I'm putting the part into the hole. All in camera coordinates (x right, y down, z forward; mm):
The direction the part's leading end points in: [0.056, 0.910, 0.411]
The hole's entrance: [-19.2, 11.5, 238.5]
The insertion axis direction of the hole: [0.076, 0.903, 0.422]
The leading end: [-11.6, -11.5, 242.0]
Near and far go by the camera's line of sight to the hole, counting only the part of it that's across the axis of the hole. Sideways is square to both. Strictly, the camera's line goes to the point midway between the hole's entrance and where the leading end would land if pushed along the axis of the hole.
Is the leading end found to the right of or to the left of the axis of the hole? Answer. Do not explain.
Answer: right

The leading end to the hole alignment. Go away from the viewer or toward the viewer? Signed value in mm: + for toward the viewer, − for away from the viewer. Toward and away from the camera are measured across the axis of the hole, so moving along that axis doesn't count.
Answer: 11.8

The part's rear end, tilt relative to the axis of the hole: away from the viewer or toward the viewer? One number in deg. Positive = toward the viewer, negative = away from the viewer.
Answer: -1

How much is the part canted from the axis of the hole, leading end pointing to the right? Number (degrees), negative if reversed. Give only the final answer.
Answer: -1
